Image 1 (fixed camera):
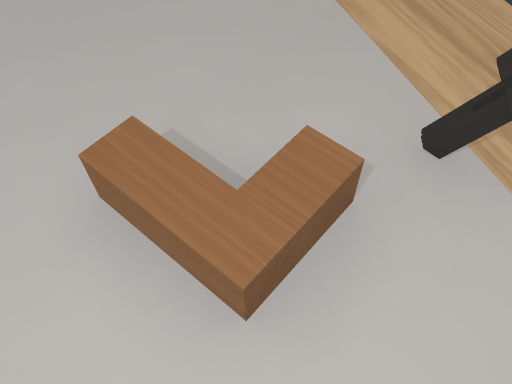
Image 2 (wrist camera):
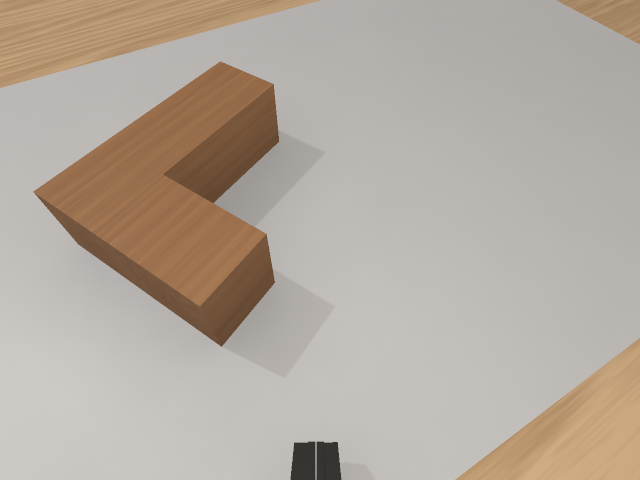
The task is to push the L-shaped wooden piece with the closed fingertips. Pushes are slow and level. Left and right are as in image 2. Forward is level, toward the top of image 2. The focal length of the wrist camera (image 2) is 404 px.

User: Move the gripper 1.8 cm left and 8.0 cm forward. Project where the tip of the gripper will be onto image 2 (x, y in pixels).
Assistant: [269, 225]

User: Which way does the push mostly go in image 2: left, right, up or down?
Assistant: up

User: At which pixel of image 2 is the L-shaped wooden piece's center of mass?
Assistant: [182, 190]

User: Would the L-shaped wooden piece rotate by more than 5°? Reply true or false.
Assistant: true
